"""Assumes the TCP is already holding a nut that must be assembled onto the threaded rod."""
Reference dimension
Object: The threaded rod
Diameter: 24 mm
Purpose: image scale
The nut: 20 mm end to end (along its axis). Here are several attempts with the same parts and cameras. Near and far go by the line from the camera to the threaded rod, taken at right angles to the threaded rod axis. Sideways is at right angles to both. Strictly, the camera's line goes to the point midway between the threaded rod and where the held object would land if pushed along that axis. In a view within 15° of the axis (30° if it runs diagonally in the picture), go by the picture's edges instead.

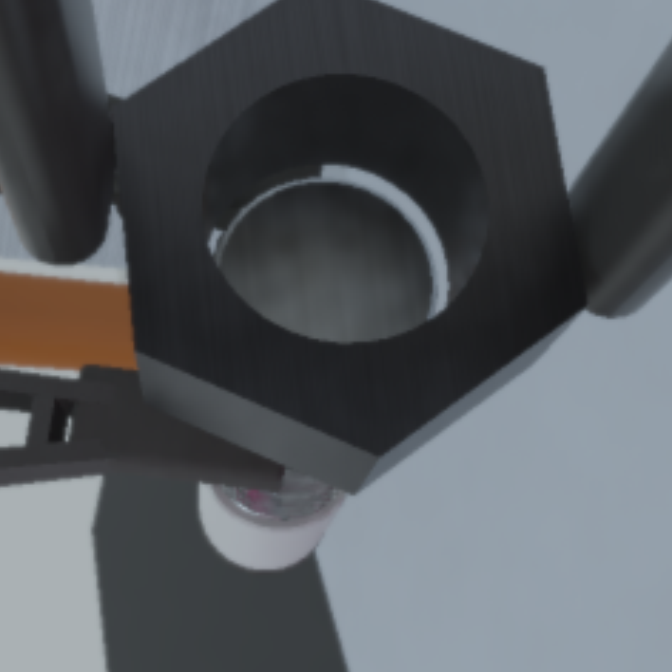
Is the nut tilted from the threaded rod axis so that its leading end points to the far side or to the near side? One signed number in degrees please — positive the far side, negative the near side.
0

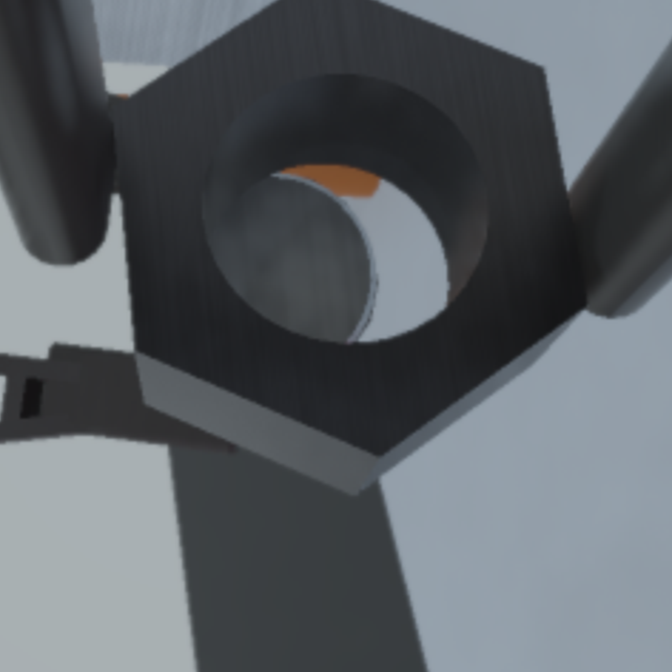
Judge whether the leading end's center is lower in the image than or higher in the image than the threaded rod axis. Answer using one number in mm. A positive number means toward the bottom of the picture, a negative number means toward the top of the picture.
1.7
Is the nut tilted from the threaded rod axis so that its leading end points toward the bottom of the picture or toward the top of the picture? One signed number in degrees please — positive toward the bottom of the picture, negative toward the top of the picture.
10

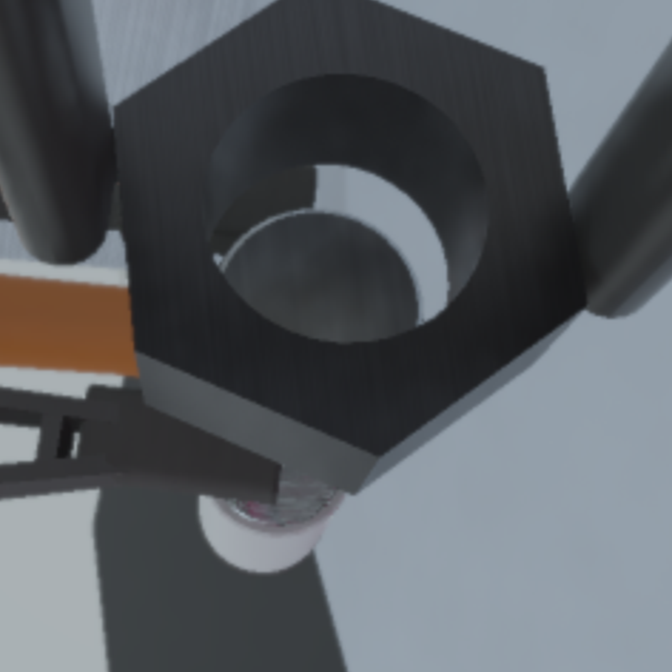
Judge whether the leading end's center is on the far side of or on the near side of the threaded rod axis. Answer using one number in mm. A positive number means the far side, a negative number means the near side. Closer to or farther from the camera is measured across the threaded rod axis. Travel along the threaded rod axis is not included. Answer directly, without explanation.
0.0
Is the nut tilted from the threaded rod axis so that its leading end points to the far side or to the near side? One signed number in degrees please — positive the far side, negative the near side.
0

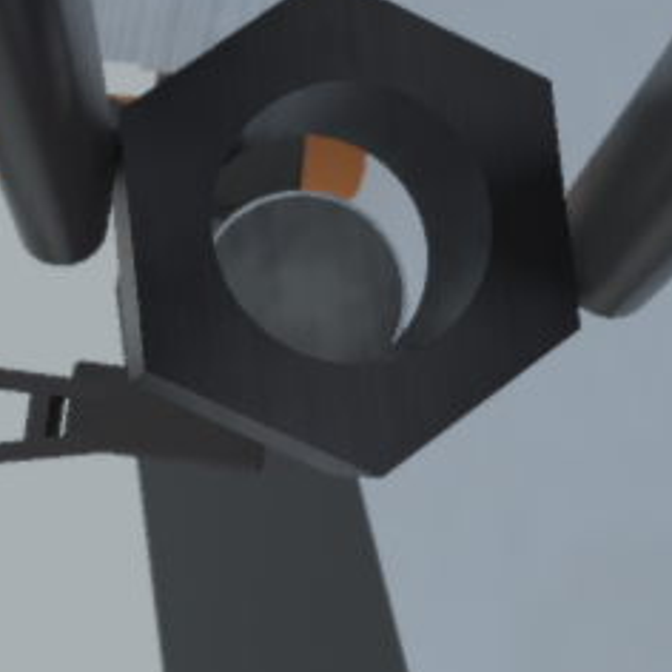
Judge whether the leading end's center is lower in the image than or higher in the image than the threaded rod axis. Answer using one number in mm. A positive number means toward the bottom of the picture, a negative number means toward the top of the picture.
-3.0
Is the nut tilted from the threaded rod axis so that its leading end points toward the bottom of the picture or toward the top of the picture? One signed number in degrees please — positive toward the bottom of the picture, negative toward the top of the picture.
0

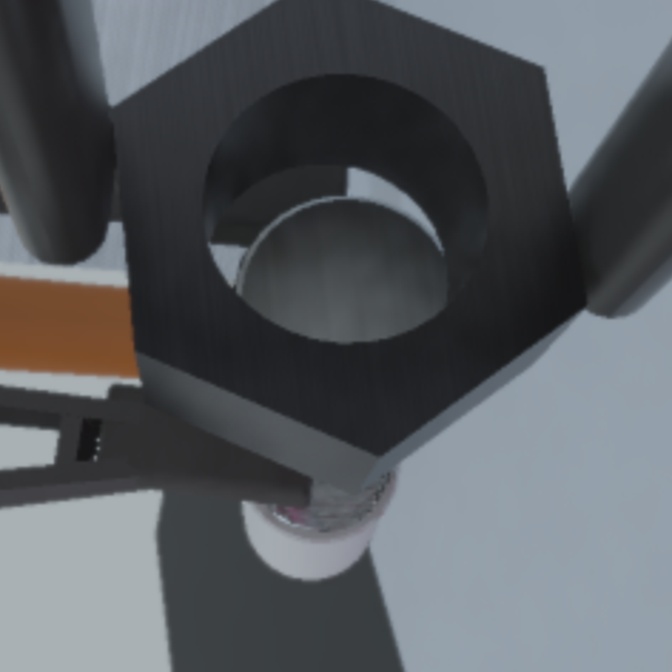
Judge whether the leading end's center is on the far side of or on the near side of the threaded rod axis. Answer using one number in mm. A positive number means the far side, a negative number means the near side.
1.1

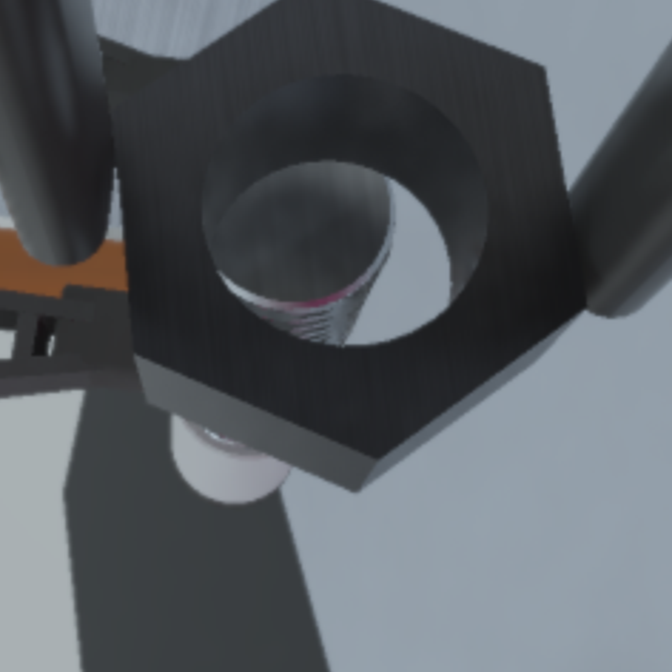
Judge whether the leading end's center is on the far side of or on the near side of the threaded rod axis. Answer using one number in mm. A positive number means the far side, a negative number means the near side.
-9.4

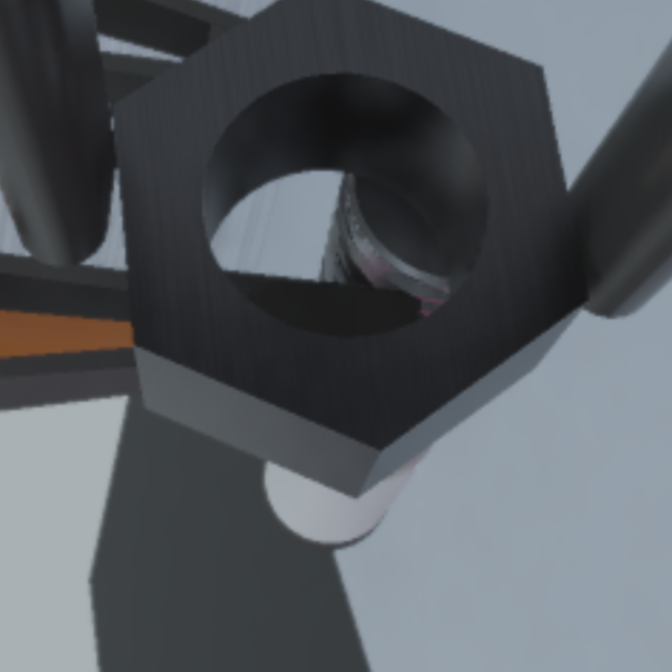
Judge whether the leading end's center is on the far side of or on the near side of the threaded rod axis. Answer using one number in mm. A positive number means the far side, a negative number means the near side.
-15.9

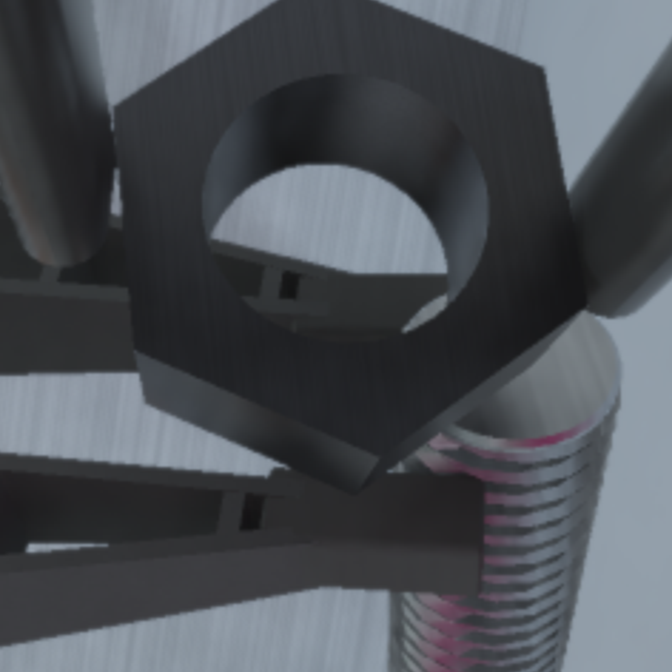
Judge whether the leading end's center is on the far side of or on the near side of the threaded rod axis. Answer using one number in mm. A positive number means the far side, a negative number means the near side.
0.5
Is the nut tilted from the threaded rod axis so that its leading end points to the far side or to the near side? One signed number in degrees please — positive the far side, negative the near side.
26
